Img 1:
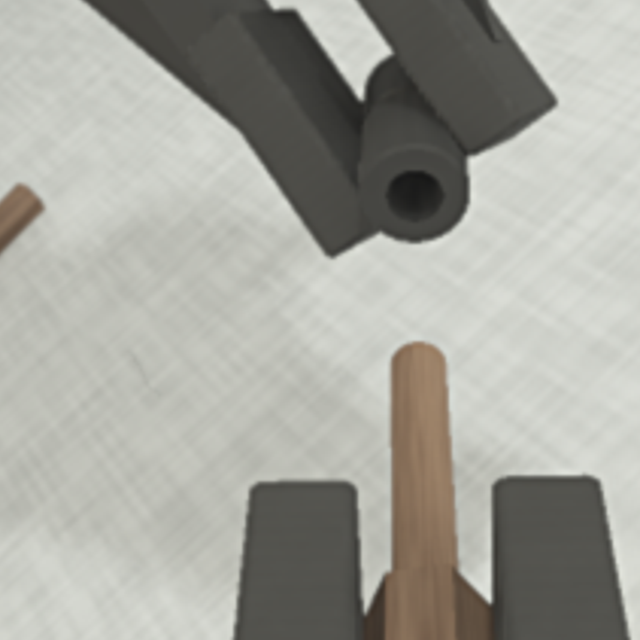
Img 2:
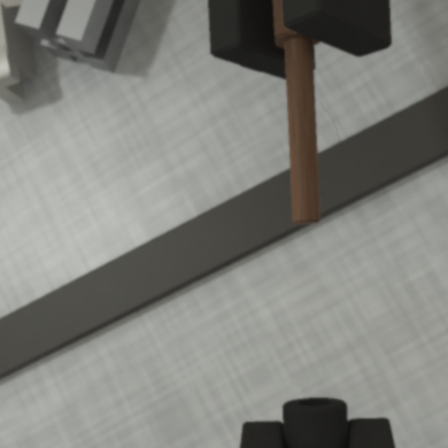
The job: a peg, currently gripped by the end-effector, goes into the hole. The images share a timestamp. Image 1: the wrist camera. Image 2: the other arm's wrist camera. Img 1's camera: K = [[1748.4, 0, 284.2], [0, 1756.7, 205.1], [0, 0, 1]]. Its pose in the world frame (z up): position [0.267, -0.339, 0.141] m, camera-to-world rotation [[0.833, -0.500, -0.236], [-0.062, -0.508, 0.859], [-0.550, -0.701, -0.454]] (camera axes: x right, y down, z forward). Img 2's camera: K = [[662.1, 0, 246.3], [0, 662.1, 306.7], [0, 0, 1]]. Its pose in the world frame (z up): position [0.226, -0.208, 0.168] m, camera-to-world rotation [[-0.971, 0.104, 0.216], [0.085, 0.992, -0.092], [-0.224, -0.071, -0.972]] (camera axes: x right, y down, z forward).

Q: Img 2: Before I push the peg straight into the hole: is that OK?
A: Yes. It's lined up and straight, so guide it straight in.
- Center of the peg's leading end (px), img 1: (418, 363)
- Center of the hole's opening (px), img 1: (414, 196)
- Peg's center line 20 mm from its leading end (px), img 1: (423, 525)
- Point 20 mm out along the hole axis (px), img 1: (417, 307)
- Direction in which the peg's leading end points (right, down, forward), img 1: [0.05, -0.46, 0.89]
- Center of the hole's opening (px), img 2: (314, 402)
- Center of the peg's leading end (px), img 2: (306, 223)
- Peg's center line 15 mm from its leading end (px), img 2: (302, 127)
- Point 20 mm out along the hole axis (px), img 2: (308, 276)
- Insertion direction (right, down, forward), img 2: [0.05, 1.00, 0.03]
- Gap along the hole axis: 28 mm
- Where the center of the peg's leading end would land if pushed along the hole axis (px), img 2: (314, 402)
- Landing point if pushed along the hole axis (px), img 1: (414, 196)
